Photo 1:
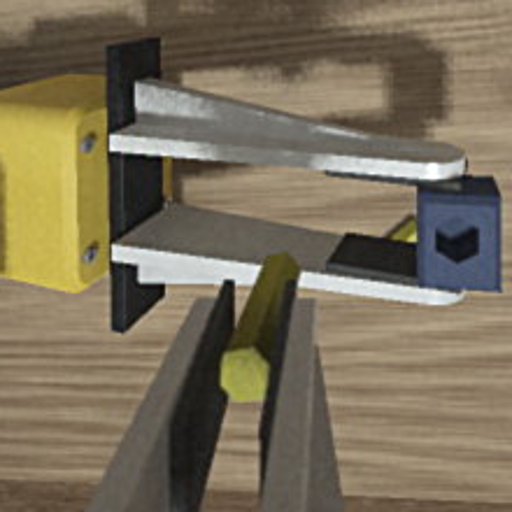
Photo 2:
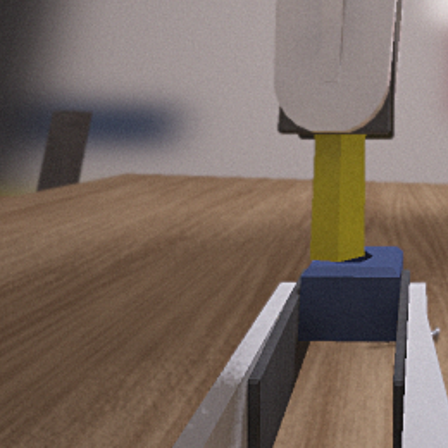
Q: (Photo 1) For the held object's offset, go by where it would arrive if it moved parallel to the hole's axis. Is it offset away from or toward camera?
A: Away
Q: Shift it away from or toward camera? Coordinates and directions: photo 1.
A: Toward
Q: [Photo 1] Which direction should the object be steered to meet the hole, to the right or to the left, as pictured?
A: It should be steered to the right.
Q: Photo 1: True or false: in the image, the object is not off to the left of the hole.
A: False
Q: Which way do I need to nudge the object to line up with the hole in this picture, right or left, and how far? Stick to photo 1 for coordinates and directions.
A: Right, 41.5 mm
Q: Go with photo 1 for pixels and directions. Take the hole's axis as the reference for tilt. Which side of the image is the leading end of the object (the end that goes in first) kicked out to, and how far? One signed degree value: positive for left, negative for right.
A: 2.0°
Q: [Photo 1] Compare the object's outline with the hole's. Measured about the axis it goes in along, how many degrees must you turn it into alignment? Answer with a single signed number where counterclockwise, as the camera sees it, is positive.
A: +17.0 degrees
